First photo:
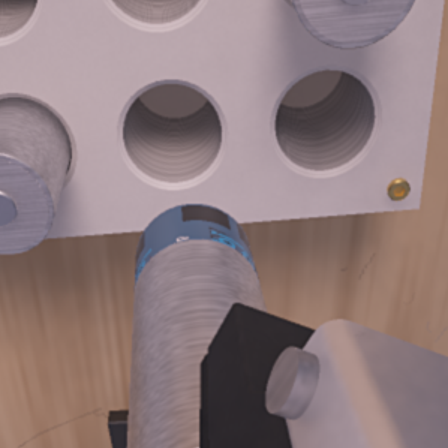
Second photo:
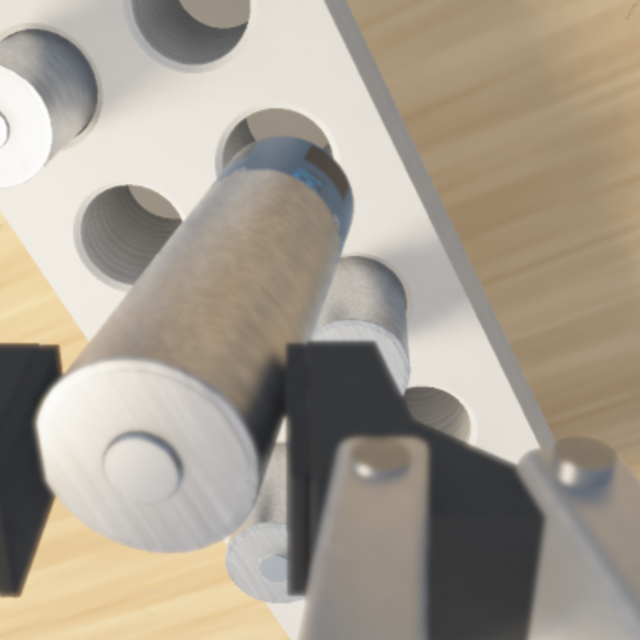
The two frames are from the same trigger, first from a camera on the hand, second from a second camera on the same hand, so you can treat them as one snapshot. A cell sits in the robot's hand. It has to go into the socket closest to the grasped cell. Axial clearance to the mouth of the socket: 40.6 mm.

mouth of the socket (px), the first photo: [172, 137]
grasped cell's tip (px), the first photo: [193, 258]
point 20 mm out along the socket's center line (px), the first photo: [171, 175]
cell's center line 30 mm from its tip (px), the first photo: [202, 339]
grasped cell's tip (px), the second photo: [285, 203]
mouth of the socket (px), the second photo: [277, 166]
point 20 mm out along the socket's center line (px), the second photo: [267, 199]
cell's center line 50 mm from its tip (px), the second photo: [202, 358]
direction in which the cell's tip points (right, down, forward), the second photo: [0.18, -0.47, 0.87]
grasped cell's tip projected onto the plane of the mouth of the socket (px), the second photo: [302, 133]
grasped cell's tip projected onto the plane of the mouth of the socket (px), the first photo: [191, 167]

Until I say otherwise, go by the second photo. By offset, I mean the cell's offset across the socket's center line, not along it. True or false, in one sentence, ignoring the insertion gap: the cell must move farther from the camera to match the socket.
True, it must move farther from the camera.

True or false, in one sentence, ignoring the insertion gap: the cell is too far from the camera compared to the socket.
False, it is not too far from the camera.

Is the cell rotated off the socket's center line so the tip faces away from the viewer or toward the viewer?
toward

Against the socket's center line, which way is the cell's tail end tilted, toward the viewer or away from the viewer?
away
